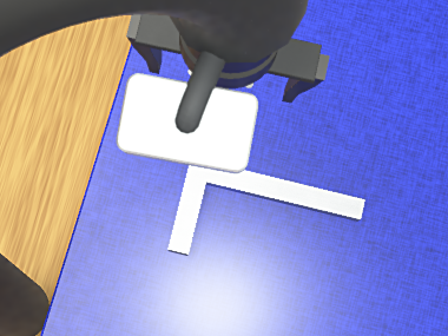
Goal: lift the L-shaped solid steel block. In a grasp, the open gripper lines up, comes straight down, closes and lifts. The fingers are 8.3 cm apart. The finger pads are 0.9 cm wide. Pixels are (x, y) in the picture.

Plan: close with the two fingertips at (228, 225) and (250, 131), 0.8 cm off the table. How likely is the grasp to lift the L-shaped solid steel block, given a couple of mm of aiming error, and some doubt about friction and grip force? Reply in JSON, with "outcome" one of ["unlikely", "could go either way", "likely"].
{"outcome": "likely"}
